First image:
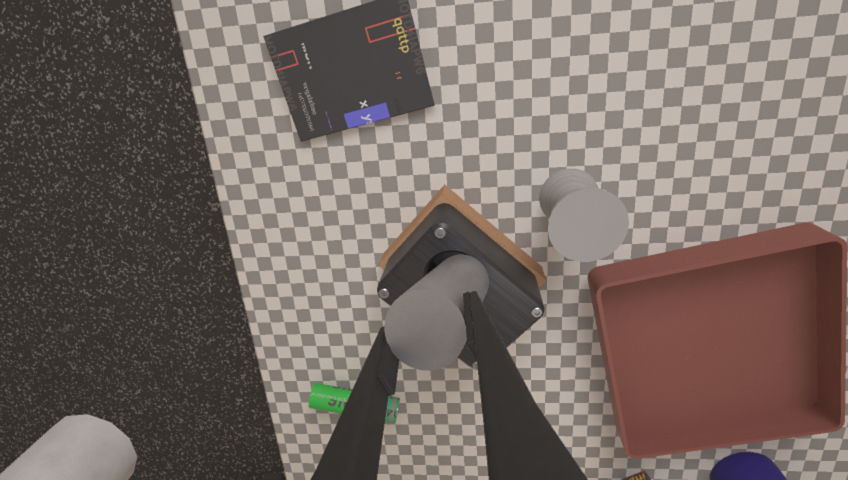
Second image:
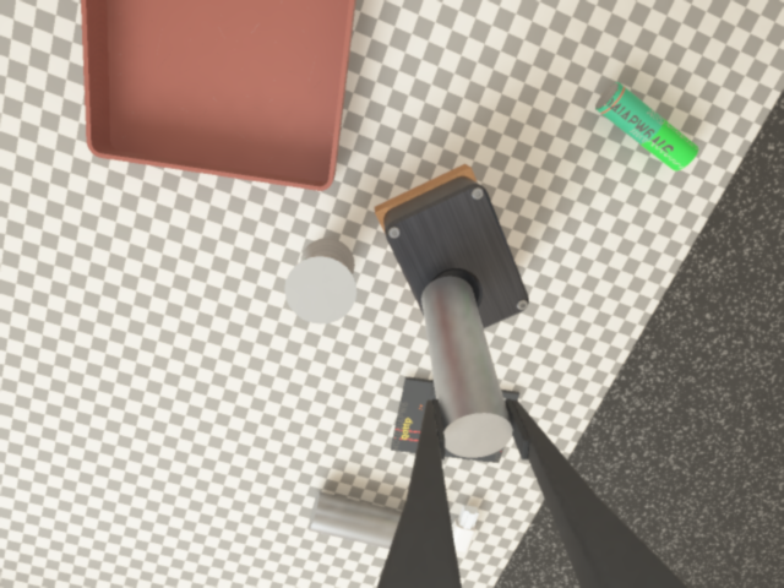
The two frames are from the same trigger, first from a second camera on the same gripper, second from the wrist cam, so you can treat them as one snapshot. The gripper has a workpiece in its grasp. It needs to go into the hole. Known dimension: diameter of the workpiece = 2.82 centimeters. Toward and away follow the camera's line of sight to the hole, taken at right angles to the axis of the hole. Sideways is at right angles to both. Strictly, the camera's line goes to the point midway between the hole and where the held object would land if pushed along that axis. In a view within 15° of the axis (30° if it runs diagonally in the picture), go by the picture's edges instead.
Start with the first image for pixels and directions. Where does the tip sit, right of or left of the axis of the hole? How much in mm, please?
right, 5 mm
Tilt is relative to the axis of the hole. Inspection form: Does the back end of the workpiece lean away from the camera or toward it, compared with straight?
The back end leans 15° toward the camera.
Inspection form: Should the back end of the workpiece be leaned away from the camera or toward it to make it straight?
The back end should be leaned 15° away from the camera.
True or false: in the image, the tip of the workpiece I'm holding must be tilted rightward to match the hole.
False
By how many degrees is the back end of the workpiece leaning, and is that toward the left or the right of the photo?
8°, toward the left.
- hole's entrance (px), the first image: x=452, y=277
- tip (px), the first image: x=461, y=281
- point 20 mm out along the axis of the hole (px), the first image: x=450, y=295
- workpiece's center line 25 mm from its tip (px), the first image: x=454, y=290
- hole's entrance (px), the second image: x=454, y=295
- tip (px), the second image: x=447, y=297
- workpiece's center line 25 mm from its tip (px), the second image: x=453, y=327
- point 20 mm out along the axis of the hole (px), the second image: x=461, y=308
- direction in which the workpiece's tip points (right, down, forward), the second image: [-0.04, -0.60, 0.80]
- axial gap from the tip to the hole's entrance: 7 mm
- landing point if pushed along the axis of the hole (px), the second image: x=445, y=293
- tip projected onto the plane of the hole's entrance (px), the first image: x=462, y=275
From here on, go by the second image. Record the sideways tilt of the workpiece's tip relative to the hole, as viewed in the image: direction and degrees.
Right, 7°
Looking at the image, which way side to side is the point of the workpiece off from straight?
Right
